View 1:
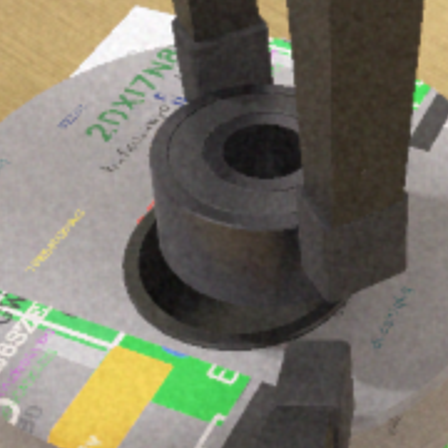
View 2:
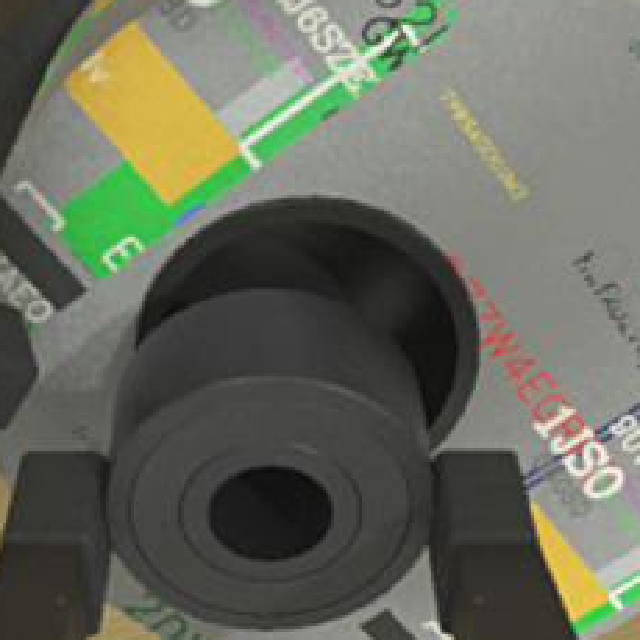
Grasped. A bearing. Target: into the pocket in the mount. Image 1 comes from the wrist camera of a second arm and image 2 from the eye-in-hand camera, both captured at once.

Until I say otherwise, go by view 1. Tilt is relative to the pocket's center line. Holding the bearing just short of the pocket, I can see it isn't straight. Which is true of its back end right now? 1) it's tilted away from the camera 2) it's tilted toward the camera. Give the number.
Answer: 1
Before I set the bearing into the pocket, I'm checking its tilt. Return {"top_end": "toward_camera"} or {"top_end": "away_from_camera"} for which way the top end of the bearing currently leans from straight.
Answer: {"top_end": "away_from_camera"}
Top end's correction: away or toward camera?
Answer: toward
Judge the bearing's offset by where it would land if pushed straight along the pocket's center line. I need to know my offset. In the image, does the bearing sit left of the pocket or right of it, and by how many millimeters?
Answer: Right of it, 4 mm
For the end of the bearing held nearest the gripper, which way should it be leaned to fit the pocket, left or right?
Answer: left
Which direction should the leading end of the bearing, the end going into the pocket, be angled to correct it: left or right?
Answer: right
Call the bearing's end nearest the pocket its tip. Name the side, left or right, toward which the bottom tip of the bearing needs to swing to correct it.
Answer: right
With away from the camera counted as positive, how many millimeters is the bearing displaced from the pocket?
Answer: -3 mm
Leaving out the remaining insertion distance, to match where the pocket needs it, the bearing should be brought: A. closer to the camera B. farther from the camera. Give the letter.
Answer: B
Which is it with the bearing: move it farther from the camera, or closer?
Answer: Move it farther from the camera, 3 mm.
